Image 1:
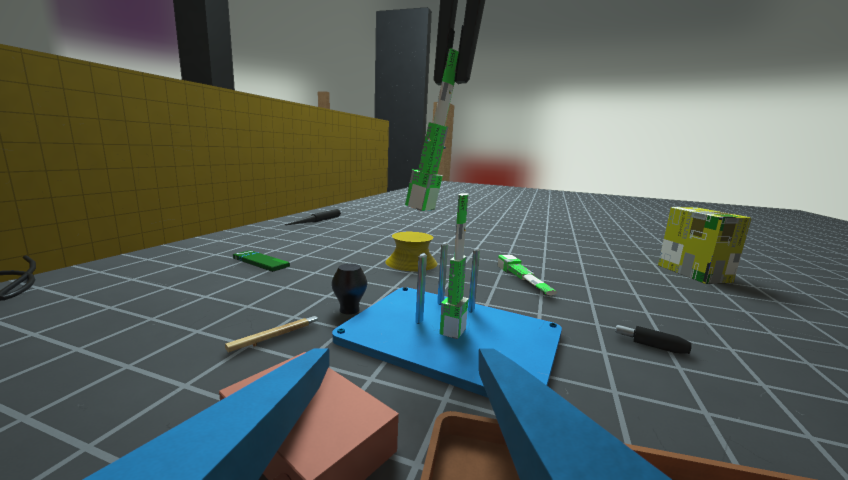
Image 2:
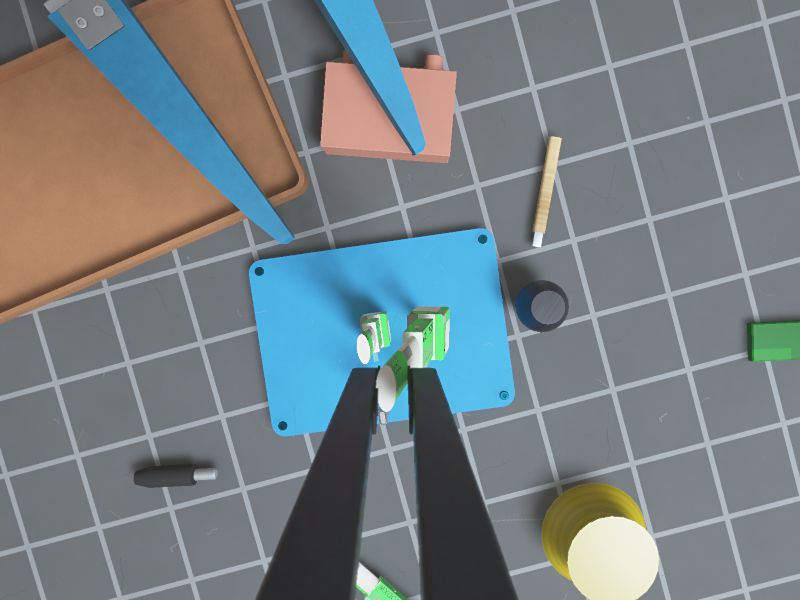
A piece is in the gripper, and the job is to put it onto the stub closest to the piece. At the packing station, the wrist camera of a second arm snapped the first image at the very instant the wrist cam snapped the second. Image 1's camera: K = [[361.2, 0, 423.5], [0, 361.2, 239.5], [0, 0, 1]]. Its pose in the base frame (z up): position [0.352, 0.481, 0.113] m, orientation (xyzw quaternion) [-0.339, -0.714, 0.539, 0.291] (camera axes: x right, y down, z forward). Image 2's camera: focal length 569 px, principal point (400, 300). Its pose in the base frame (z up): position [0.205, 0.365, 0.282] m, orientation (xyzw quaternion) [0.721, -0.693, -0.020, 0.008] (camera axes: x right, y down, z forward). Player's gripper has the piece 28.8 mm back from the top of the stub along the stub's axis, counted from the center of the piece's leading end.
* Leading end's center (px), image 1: (419, 207)
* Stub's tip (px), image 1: (422, 254)
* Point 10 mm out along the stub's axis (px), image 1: (423, 238)
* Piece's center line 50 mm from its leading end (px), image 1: (440, 118)
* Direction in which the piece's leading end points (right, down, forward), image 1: [-0.22, 0.94, 0.27]
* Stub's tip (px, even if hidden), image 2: (426, 329)
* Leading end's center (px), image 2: (432, 327)
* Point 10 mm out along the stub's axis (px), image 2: (427, 331)
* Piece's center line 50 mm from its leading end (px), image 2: (410, 356)
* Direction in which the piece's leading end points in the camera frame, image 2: [0.18, -0.11, 0.98]
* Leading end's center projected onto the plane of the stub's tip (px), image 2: (429, 320)
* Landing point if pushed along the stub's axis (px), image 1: (417, 255)
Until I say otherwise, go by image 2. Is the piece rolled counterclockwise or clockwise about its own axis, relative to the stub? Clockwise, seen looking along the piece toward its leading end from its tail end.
Clockwise
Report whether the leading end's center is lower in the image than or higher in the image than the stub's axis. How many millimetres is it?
Higher, 4 mm
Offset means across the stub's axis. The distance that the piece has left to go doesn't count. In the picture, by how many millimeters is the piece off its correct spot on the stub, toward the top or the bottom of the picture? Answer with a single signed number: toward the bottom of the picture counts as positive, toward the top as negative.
-4 mm
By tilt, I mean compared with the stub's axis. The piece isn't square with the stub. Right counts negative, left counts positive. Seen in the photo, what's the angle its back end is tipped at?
9°
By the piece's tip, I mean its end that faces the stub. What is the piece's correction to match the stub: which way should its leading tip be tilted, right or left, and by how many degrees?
Left, 9 degrees
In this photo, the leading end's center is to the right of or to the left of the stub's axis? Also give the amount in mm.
Right, 1 mm
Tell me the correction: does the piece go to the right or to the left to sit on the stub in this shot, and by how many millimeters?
To the left, 1 millimeter
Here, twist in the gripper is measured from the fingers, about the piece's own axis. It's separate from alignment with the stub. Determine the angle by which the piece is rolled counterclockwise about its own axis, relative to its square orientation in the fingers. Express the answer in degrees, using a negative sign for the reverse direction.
0
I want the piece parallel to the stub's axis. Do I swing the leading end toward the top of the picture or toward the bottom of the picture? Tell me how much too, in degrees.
Down, 4°
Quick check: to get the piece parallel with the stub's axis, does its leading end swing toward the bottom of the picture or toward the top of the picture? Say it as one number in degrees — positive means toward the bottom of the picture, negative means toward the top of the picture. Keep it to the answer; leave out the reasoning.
4
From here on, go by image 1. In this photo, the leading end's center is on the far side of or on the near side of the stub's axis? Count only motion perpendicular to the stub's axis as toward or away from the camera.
Near side
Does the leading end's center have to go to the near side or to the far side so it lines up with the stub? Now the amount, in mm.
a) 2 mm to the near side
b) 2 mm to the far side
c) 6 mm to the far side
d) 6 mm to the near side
b
